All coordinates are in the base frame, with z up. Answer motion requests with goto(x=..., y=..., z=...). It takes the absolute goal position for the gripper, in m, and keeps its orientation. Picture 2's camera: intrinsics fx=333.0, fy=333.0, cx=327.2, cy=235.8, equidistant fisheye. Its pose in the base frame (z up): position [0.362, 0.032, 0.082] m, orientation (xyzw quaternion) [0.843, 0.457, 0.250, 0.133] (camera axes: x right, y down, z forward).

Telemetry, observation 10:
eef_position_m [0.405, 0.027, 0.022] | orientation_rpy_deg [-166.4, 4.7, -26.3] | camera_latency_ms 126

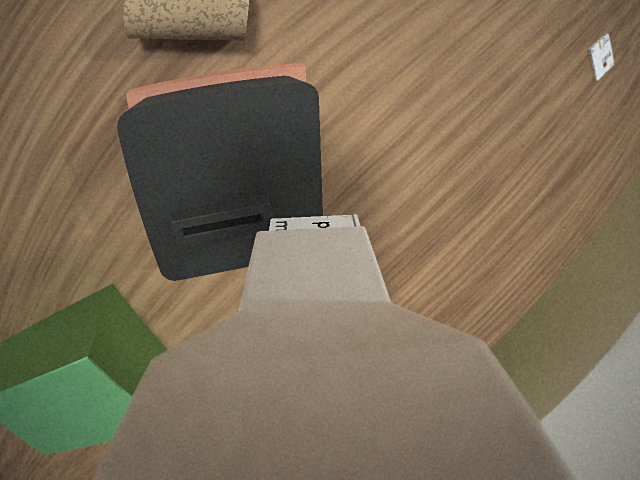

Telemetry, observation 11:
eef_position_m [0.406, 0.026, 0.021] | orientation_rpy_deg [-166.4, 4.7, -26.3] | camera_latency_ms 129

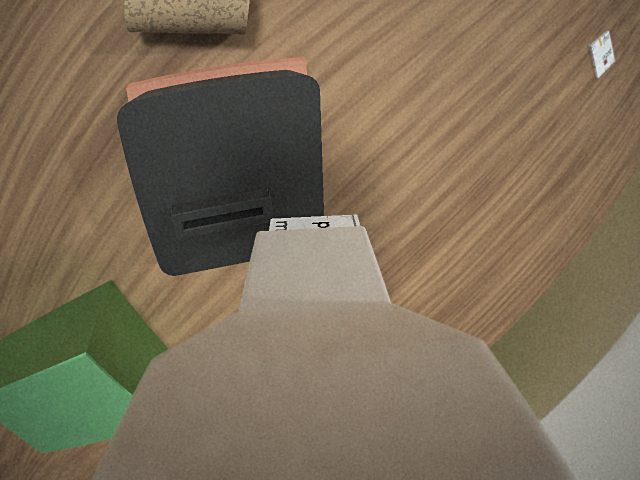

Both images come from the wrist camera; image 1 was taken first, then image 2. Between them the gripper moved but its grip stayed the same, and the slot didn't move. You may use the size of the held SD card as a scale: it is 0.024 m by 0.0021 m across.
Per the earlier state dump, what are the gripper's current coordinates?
[0.406, 0.026, 0.021]

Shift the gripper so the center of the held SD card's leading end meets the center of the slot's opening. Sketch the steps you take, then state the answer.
Now at [0.406, 0.026, 0.021]
Move by [-0.012, -0.022, -0.010]
x: 0.406 - 0.012 = 0.394
y: 0.026 - 0.022 = 0.004
z: 0.021 - 0.010 = 0.011
Answer: goto(x=0.394, y=0.004, z=0.011)
